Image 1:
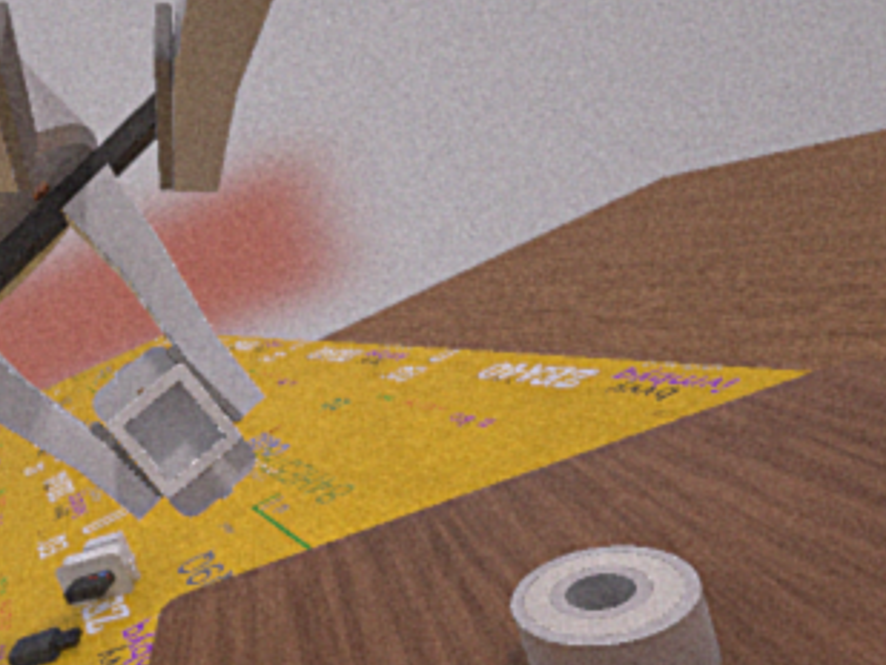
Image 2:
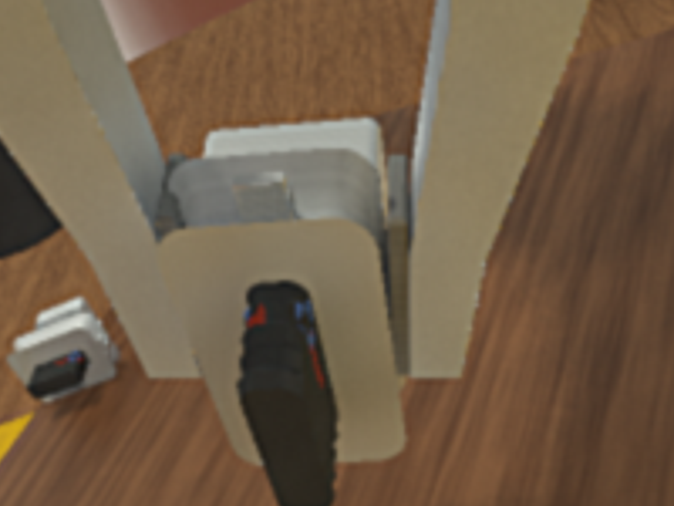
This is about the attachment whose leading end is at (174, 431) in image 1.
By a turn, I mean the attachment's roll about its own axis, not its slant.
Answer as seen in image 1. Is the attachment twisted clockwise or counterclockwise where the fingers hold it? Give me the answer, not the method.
Clockwise
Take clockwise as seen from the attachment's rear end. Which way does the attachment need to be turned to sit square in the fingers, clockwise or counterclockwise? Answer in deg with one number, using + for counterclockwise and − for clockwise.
-5
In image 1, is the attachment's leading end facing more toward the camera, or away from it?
Toward
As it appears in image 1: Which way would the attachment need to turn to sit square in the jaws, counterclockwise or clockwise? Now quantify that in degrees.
Counterclockwise, 5 degrees
